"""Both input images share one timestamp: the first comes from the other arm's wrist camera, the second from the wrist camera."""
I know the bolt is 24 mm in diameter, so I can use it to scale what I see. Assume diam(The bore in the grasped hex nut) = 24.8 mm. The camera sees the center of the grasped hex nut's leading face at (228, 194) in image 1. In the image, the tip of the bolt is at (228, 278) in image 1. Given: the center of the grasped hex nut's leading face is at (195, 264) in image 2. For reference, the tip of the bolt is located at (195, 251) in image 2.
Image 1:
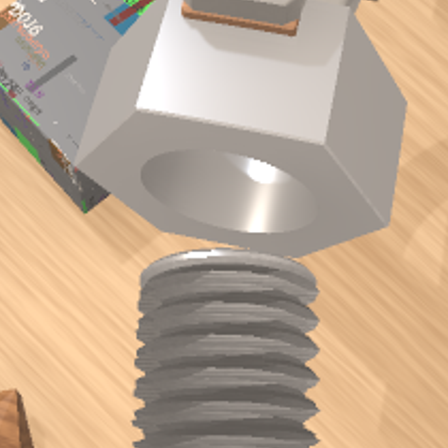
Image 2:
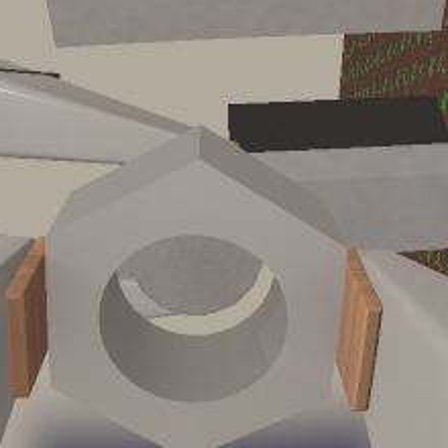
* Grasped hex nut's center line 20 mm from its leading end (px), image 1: (257, 74)
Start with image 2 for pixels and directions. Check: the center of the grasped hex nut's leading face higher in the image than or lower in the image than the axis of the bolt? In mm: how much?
0 mm
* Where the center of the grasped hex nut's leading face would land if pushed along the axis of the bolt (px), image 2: (195, 250)
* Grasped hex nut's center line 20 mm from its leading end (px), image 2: (193, 321)
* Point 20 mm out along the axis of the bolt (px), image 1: (230, 143)
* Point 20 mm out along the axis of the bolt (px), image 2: (195, 276)
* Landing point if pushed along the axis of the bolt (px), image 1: (226, 278)
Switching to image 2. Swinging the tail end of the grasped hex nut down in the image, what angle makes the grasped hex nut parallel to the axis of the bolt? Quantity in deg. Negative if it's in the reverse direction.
-11
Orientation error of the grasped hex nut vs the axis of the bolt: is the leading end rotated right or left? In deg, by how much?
Right, 1°
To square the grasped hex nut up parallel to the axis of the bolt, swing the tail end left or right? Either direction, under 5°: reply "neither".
neither
